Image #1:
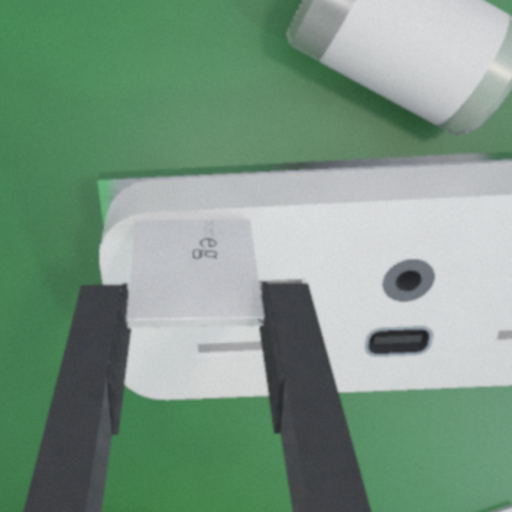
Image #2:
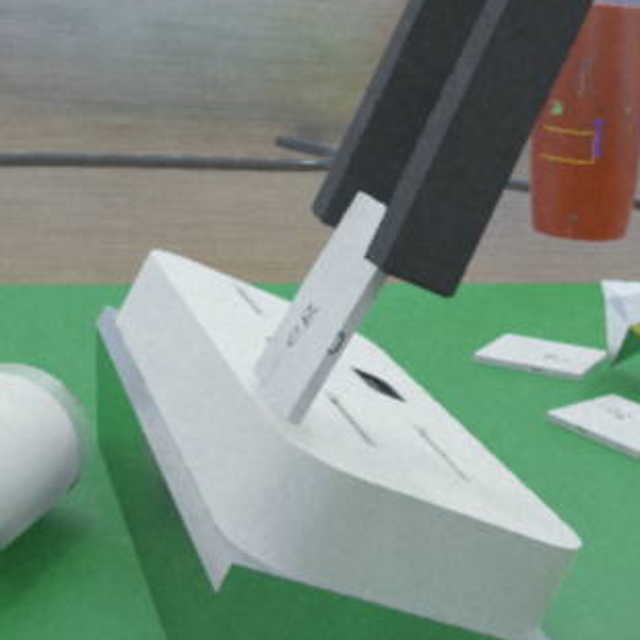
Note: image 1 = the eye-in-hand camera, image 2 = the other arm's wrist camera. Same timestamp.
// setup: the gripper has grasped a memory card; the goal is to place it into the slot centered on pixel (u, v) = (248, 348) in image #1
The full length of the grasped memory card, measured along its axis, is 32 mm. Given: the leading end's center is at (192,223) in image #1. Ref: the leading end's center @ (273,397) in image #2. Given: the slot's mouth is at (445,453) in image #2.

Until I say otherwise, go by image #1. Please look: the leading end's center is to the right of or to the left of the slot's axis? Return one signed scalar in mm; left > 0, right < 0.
+10.4
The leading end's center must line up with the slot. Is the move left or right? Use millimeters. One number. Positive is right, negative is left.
+10.4
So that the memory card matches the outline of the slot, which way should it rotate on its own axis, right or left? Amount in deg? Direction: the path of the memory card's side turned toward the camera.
left, 2.4 deg
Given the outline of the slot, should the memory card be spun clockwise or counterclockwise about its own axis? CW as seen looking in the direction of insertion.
counterclockwise
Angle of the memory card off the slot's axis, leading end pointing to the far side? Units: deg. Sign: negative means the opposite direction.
-3.7
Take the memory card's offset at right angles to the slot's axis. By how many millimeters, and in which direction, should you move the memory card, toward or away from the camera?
36.3 mm away from the camera
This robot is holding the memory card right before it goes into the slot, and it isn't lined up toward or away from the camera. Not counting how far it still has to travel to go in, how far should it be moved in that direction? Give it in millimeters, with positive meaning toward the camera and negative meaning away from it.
-36.3 mm
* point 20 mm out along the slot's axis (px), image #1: (255,406)
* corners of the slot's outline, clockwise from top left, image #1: (197,345), (299,341), (299,350), (198,354)
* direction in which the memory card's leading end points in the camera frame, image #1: [-0.01, -0.64, 0.77]
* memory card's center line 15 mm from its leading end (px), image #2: (326,308)
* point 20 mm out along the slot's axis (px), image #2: (499,348)
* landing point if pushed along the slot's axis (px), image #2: (268,405)
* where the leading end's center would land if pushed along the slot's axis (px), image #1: (192,220)
